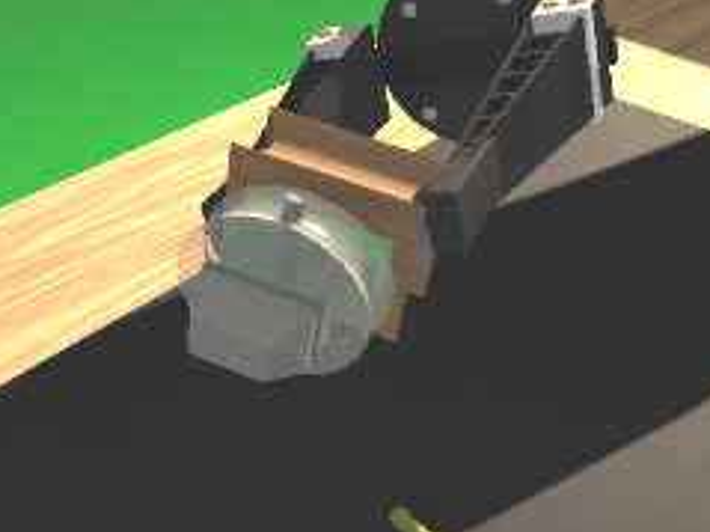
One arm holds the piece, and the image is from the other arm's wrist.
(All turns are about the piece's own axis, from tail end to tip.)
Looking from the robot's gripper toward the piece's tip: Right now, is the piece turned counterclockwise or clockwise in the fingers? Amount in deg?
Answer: counterclockwise, 23 degrees
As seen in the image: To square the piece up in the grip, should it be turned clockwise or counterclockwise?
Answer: counterclockwise
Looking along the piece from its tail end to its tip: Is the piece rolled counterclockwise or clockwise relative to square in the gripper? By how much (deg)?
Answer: counterclockwise, 23 degrees
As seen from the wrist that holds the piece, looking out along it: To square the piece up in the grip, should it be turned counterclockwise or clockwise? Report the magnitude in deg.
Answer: clockwise, 23 degrees
